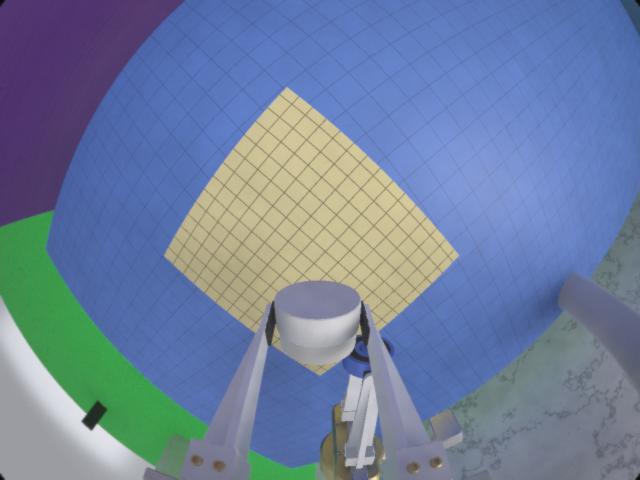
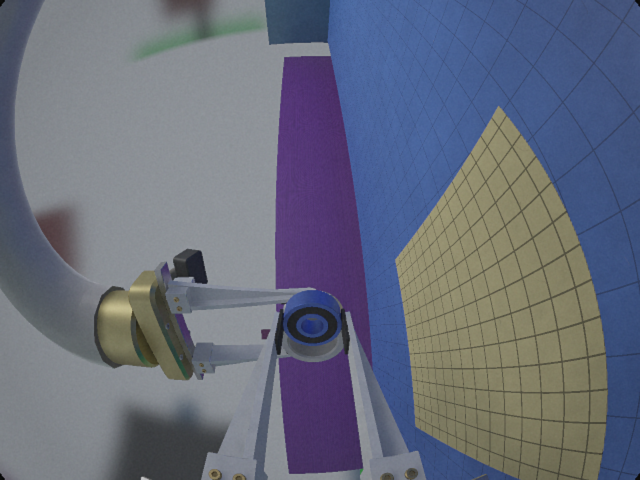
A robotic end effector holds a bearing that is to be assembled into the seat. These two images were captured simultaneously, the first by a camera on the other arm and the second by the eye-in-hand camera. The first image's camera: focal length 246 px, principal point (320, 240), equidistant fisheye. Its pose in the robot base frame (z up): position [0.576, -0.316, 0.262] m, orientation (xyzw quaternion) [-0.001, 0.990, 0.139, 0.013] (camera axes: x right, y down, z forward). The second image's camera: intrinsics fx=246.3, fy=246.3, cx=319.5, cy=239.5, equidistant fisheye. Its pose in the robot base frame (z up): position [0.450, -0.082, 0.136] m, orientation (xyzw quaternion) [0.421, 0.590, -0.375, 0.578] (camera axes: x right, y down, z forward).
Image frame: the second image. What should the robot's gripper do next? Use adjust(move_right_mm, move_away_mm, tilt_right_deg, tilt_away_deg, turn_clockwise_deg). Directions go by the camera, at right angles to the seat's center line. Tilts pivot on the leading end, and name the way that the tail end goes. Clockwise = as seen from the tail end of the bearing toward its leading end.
adjust(0.3, 34.2, 1, -1, 0)
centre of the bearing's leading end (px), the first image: (369, 348)
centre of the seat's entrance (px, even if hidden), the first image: (317, 340)
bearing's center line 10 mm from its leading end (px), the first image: (367, 359)
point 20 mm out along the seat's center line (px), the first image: (318, 362)
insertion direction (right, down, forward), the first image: [0.00, -0.97, -0.24]
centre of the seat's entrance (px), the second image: (313, 341)
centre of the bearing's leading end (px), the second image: (312, 312)
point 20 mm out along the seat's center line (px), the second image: (313, 362)
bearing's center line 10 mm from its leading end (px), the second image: (312, 323)
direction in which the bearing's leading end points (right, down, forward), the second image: [-0.01, -0.38, 0.93]
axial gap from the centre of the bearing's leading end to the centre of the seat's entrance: 8 mm
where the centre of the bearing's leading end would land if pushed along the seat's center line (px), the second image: (312, 305)
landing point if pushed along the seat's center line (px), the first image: (370, 339)
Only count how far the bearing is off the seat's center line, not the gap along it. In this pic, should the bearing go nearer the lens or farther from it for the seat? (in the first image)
Nearer
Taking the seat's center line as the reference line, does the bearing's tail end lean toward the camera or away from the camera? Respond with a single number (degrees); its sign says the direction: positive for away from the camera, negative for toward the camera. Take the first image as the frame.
-1
